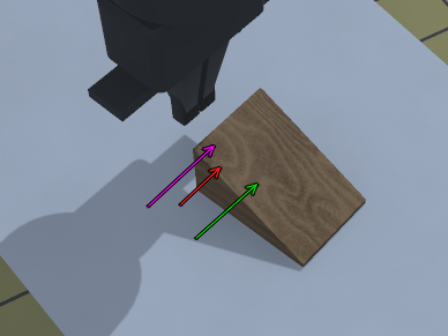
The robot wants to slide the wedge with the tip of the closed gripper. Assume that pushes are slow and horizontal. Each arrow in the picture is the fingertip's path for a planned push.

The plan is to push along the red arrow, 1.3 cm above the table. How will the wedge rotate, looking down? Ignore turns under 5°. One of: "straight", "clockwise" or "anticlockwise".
clockwise
